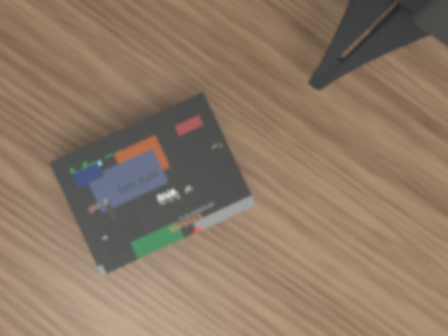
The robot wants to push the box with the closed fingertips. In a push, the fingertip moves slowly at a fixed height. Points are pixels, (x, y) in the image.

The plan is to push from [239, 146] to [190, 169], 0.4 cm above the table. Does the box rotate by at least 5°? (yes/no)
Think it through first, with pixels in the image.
In the image, it goes mostly left.
The center of mass is at [150, 185].
The push's line passes through the center of mass.
Pushing left, through the center of mass, slides it with almost no turn.
Answer: no
